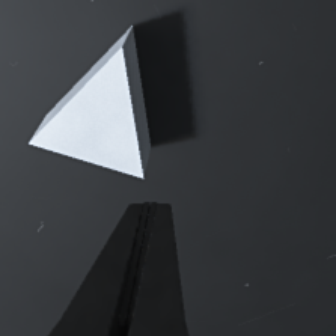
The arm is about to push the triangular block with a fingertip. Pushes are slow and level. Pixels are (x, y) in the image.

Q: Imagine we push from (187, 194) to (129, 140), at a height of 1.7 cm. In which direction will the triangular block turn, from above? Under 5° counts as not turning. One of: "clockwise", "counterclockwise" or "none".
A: clockwise
